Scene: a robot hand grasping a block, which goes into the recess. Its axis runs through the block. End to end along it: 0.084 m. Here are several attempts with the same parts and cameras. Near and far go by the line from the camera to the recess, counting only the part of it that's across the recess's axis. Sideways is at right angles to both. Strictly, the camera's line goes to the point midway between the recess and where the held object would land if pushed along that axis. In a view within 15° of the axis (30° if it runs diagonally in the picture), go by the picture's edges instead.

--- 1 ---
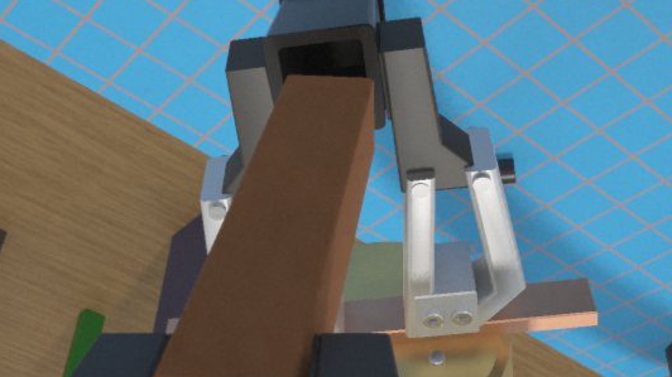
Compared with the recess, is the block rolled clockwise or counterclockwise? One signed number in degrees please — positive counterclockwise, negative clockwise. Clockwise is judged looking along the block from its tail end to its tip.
-7

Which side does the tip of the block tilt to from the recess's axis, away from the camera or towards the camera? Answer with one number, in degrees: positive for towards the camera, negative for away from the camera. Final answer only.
11

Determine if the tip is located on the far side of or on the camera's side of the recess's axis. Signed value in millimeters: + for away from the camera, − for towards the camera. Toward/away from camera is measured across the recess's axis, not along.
0.9

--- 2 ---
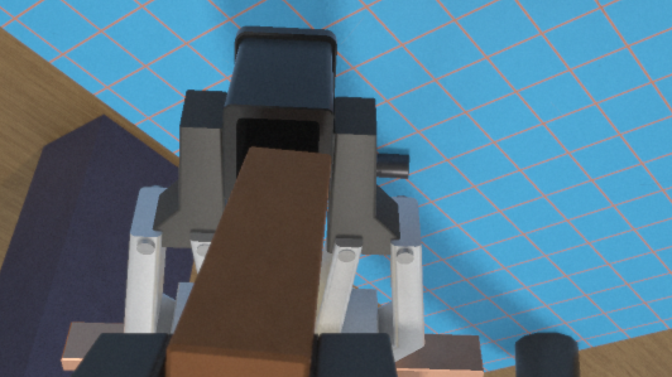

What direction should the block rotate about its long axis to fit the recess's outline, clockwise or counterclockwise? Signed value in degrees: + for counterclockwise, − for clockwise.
2

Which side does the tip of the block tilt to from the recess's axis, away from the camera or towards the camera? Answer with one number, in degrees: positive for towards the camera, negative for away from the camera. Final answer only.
-8

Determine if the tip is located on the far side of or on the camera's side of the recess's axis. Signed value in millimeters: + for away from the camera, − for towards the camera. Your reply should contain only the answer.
0.9

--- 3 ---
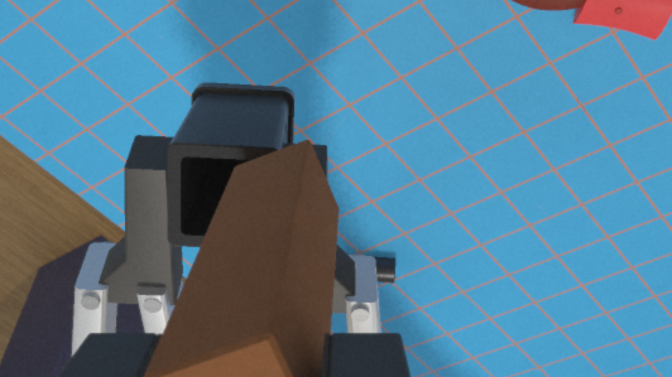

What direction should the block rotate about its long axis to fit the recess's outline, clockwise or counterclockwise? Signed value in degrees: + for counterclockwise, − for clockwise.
-25

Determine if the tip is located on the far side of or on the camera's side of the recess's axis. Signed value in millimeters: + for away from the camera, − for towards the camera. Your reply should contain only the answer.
-7.5

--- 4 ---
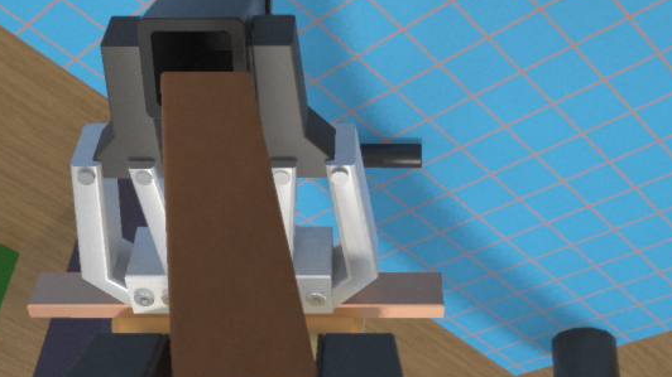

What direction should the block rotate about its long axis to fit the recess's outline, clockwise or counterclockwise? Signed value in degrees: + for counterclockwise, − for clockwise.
5

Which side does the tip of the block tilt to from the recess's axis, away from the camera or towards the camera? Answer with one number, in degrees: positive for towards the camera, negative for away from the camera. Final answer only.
2

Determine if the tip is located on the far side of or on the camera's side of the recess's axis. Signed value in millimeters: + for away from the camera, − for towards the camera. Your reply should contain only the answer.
-4.1

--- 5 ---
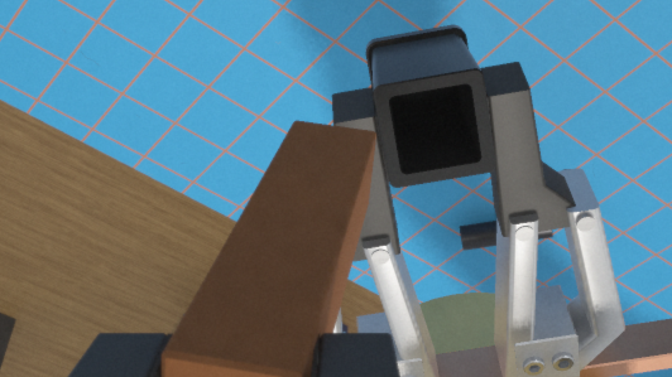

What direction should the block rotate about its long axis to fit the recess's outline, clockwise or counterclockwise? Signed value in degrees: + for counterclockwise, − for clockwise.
16

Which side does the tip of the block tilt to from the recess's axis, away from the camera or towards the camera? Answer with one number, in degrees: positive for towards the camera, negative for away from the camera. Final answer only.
4

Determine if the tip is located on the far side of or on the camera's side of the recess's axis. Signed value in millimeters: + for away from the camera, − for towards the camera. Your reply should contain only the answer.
1.4

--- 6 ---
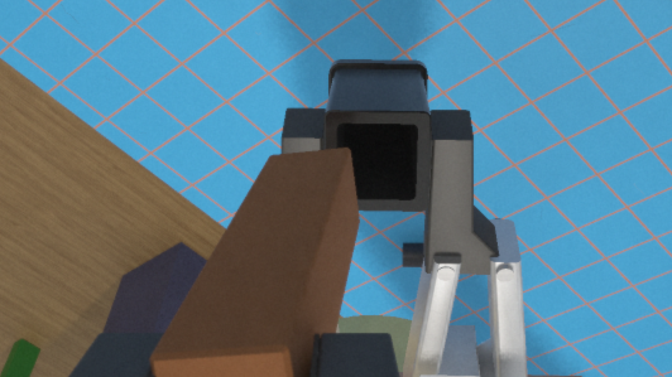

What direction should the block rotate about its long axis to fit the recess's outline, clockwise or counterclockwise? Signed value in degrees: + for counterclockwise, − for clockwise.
-8

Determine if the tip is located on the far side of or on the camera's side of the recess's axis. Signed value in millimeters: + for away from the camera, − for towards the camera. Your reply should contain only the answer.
2.0

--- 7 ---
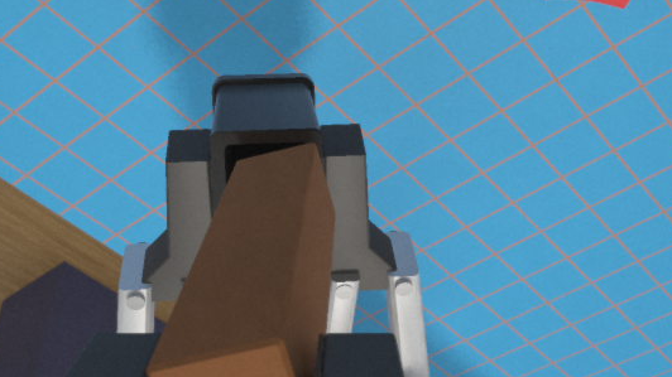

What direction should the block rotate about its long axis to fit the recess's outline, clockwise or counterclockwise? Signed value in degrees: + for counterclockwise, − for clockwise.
-14

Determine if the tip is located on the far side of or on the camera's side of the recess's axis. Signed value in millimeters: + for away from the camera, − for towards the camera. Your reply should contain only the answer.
-1.1

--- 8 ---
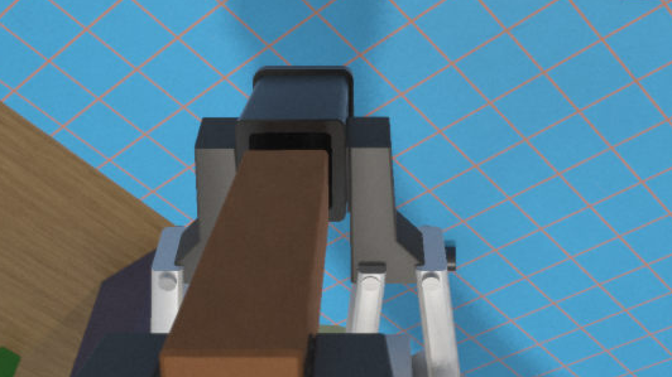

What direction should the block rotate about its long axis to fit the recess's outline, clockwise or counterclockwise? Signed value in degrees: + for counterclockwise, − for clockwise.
0

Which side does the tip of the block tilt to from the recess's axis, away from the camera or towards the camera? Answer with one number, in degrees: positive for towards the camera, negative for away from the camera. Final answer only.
0

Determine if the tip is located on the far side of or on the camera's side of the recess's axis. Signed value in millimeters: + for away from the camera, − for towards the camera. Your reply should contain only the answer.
0.0
